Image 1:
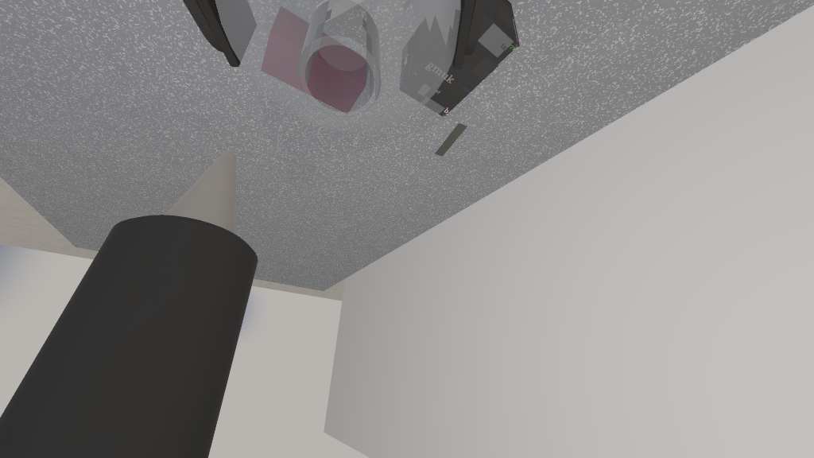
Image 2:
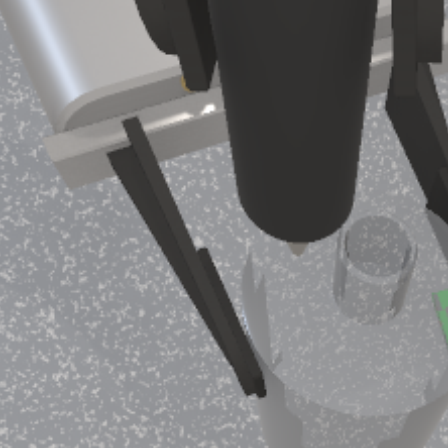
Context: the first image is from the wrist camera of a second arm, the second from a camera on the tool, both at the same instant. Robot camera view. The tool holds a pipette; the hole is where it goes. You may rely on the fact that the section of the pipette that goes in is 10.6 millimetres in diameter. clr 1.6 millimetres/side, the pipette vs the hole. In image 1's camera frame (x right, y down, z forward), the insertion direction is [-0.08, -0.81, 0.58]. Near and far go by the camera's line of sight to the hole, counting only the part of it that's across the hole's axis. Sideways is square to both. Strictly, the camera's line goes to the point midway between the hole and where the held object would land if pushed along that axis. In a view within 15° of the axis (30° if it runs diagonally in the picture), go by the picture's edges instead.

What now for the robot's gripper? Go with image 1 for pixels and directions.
Tilt the pipette's rear end 3° to the near side, pivoting on its tip. Move the pipette 15 mm right and 13 mm to the near side. Then guide it straight in.
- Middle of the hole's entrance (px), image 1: (340, 81)
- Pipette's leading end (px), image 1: (229, 155)
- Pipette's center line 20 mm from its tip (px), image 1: (190, 254)
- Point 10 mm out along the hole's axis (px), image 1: (337, 109)
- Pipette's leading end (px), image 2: (297, 250)
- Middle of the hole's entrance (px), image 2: (378, 246)
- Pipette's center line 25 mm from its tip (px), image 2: (296, 167)
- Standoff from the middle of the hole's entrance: 17 mm
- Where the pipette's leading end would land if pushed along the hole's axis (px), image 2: (297, 294)
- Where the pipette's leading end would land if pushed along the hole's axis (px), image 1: (251, 103)
